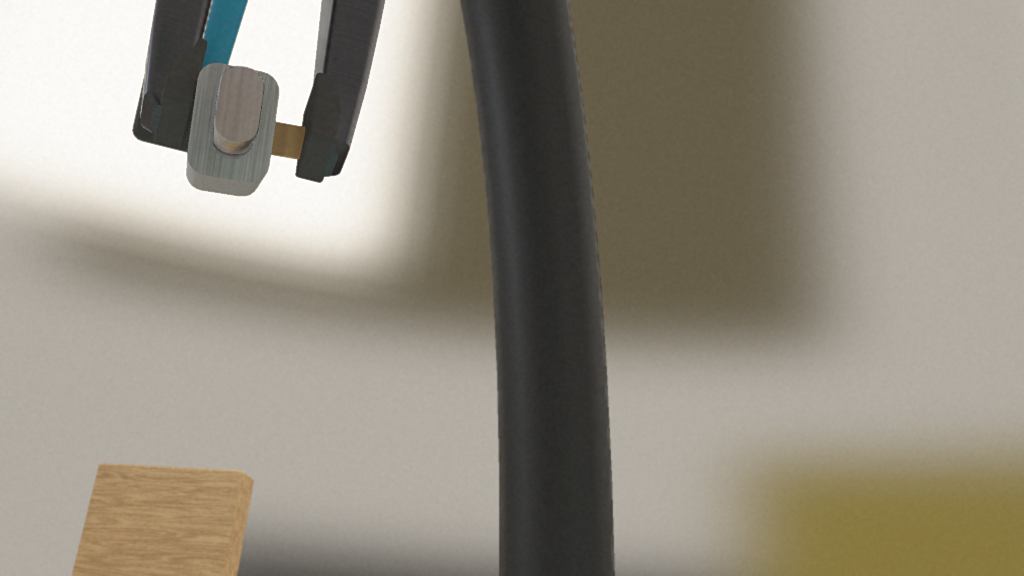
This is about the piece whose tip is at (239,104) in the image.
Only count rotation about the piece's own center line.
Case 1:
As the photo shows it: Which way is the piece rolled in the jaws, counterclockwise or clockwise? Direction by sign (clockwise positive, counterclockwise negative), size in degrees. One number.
-5

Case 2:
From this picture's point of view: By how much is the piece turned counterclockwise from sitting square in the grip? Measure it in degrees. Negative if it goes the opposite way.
5

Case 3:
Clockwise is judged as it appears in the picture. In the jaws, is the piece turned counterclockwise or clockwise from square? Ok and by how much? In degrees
counterclockwise, 5°
